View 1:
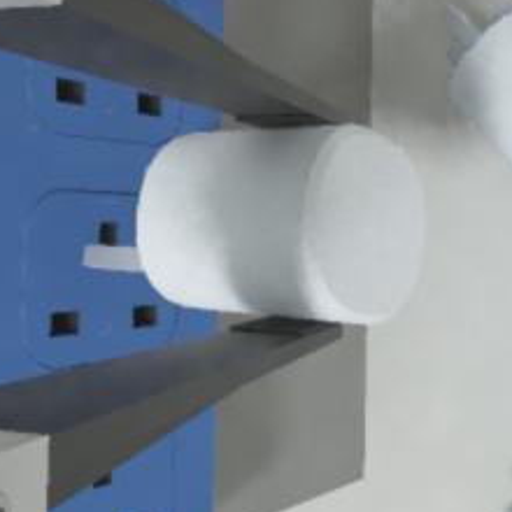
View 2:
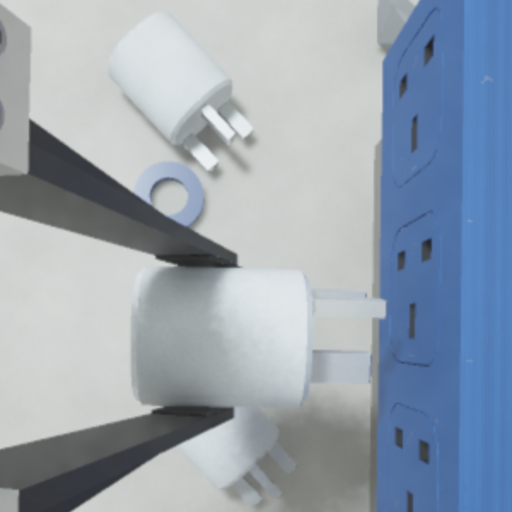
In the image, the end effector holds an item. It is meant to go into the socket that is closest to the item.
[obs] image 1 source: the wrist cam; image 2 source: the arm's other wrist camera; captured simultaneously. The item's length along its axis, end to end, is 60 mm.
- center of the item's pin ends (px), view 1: x=143, y=221
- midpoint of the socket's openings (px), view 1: x=107, y=276
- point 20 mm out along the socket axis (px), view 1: x=171, y=281
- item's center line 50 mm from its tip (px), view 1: x=330, y=225
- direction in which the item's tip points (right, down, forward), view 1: [-0.83, -0.01, 0.56]
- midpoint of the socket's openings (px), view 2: x=412, y=292
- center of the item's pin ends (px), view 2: x=371, y=339
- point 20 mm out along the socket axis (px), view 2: x=336, y=290
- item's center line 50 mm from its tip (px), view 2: x=178, y=334
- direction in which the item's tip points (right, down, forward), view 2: [1.00, 0.02, 0.06]
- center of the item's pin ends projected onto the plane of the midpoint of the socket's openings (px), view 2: x=411, y=339
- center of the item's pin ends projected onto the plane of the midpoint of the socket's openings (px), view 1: x=110, y=220

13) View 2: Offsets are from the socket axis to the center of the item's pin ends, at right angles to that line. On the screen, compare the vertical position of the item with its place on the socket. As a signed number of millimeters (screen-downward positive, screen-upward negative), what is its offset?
+12.4 mm

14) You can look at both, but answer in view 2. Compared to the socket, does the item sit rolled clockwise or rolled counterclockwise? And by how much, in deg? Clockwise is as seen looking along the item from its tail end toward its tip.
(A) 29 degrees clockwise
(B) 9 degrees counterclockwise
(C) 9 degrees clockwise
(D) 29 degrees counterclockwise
C
